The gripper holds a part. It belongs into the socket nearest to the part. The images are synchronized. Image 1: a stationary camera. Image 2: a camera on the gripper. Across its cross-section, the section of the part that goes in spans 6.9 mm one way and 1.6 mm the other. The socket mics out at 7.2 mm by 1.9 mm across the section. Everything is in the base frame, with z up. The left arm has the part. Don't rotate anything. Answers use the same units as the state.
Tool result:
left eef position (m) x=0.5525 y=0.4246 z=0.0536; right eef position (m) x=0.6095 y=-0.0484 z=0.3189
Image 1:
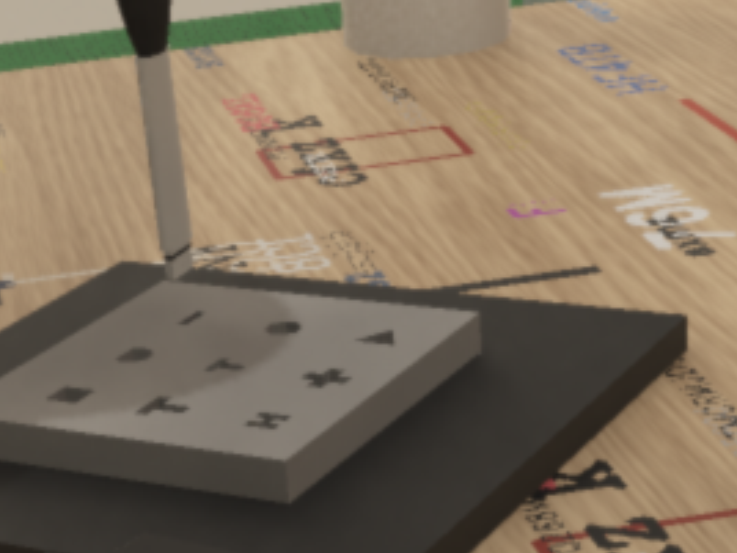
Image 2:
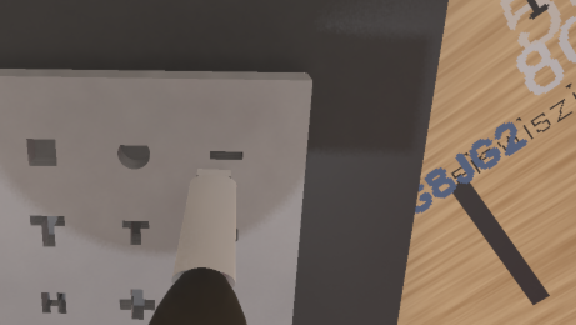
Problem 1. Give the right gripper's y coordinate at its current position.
-0.0484
